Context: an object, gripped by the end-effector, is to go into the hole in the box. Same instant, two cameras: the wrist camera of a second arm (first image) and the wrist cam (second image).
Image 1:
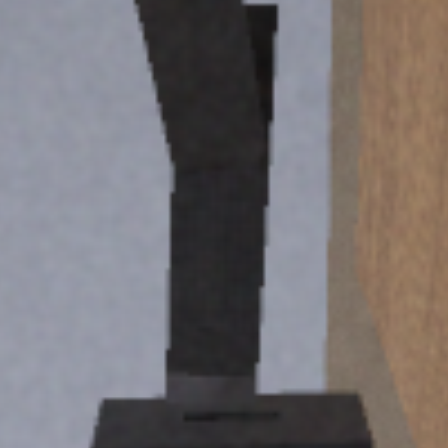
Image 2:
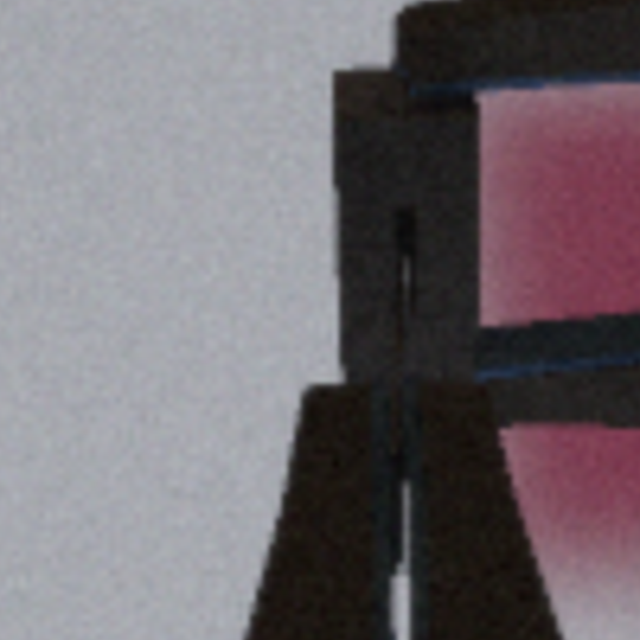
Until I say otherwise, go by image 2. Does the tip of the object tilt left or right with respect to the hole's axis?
right

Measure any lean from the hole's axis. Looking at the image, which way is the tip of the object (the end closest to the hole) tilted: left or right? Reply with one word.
right

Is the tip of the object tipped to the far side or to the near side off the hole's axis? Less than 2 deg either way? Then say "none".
far side

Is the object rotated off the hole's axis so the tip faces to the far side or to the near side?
far side

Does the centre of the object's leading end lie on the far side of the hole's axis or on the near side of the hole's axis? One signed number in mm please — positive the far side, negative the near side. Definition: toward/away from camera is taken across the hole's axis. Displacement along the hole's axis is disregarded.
+2.8

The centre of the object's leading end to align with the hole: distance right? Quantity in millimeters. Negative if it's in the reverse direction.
+0.3

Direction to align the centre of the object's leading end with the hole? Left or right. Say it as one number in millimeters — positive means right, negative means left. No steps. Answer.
+0.3
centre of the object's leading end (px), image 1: (210, 403)
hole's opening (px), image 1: (233, 415)
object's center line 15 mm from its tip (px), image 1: (215, 291)
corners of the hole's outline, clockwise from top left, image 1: (185, 414), (280, 410), (281, 416), (184, 420)
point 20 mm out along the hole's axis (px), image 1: (227, 266)
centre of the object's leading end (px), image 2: (403, 290)
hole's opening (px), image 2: (404, 260)
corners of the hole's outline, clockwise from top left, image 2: (394, 209), (412, 209), (413, 310), (396, 310)
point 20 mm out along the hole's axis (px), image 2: (408, 346)
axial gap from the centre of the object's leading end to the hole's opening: 1.7 mm
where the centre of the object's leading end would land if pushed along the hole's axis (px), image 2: (403, 283)
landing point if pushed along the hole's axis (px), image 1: (211, 415)

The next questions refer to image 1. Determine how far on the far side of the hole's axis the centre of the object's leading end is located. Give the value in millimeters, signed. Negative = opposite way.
+0.2
